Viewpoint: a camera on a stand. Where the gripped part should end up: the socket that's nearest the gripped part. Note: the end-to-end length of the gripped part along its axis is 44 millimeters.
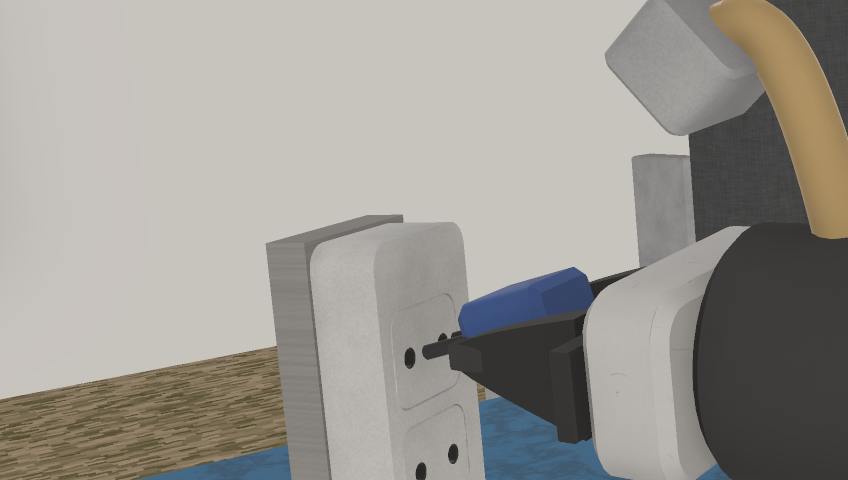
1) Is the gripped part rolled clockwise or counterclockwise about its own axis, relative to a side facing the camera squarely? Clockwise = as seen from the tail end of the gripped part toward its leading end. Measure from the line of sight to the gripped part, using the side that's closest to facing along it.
counterclockwise

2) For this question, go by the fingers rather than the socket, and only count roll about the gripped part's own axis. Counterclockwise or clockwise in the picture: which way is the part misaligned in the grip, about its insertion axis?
clockwise

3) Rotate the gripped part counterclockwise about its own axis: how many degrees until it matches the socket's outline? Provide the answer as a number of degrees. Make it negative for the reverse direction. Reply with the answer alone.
+1

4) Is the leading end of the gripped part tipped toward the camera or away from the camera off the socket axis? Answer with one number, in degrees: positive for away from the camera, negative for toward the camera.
-1

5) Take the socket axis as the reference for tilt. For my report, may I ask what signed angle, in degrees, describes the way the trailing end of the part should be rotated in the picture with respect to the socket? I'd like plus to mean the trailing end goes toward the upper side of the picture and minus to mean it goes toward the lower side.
-15°

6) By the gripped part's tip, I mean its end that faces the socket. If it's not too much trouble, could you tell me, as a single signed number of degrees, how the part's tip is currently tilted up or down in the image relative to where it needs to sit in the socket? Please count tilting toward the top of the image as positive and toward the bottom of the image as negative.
-15°

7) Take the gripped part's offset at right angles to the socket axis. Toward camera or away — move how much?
1.2 mm away from the camera.

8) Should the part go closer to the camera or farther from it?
Farther
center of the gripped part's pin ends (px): x=439, y=346
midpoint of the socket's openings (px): x=426, y=350
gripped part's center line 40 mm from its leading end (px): x=558, y=313
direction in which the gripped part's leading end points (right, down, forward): [-0.84, 0.27, 0.48]
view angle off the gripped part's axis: 61°
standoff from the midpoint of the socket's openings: 5.2 mm
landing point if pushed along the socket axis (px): x=424, y=345
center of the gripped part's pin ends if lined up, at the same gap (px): x=441, y=351
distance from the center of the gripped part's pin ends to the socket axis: 1.9 mm
